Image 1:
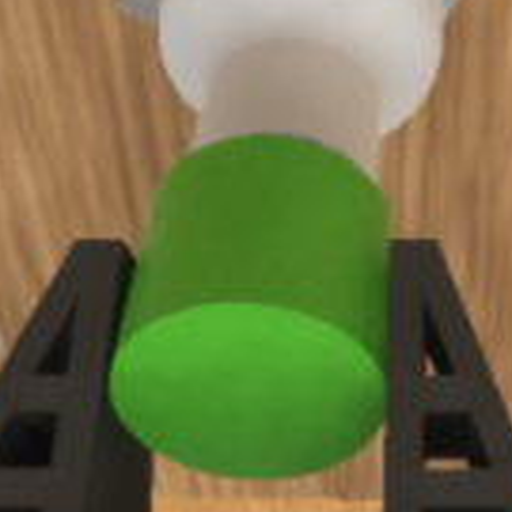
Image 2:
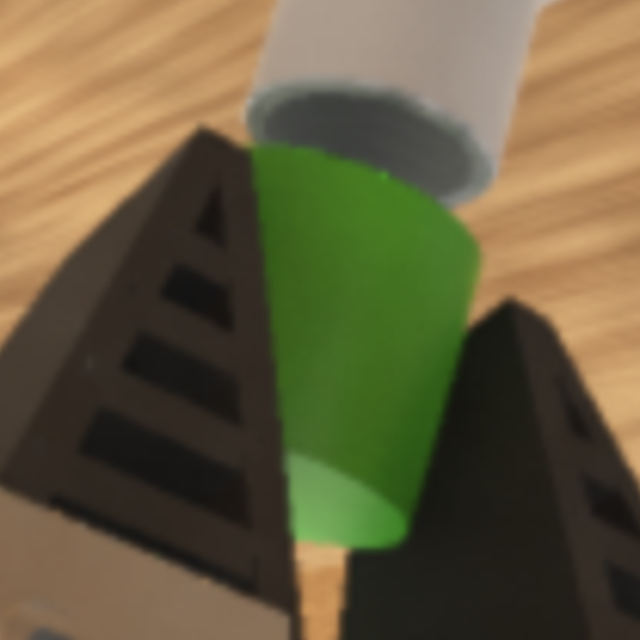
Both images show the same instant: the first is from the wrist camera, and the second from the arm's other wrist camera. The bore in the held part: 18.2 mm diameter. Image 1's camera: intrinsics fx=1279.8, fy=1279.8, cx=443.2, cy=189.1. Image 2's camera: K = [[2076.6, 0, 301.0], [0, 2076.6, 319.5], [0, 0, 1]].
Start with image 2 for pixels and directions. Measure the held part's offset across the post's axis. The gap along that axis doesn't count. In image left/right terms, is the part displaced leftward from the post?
Yes

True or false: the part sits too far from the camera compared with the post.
True

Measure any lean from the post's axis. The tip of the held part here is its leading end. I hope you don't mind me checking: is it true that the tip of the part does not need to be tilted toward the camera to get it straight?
Yes

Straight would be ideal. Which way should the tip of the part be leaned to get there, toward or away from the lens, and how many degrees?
Away from the lens, 2°
